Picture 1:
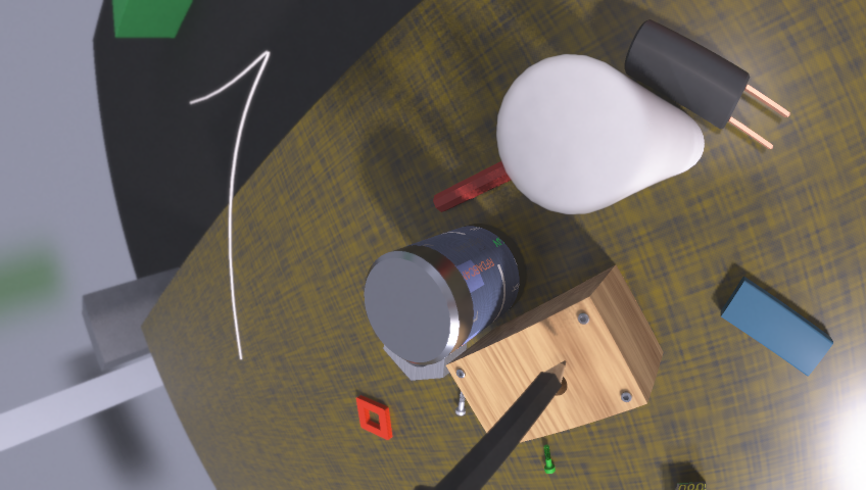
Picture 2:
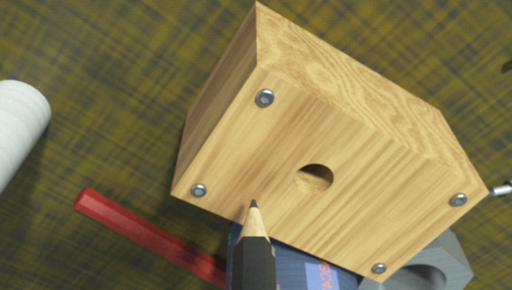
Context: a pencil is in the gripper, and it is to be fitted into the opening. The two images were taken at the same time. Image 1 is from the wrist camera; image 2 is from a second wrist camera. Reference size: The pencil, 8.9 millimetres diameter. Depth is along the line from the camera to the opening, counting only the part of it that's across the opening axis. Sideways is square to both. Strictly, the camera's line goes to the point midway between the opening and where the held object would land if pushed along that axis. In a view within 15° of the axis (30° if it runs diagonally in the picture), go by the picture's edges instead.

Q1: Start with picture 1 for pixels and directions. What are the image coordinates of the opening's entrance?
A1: [554, 383]

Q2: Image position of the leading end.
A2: [564, 361]

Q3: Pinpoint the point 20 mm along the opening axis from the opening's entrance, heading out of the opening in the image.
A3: [531, 412]

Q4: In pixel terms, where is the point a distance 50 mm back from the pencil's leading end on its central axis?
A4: [491, 451]

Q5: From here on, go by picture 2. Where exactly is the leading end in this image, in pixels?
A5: [253, 200]

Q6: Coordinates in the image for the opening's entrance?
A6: [313, 179]

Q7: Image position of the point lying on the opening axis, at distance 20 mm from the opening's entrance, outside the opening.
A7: [323, 239]

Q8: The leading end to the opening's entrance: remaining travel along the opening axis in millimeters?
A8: 7.0 mm

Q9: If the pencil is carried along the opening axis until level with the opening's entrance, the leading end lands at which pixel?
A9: [253, 181]

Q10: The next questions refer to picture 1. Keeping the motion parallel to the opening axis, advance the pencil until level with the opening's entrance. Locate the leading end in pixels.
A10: [571, 352]

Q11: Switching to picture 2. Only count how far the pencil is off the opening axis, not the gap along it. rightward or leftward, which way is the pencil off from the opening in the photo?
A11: leftward

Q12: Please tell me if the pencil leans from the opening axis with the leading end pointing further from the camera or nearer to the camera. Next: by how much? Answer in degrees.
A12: 0 degrees
